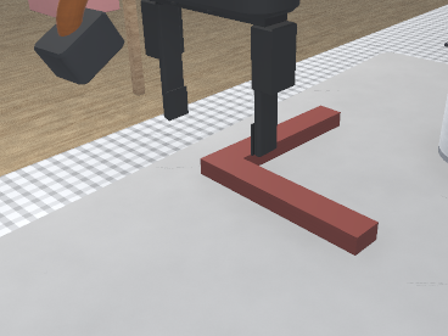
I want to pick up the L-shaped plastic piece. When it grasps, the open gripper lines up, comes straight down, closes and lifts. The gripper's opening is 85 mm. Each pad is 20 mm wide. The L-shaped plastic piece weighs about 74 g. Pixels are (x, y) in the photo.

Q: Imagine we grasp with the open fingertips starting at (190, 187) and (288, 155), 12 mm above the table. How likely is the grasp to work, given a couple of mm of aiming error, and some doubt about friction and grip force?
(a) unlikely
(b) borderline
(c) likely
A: b
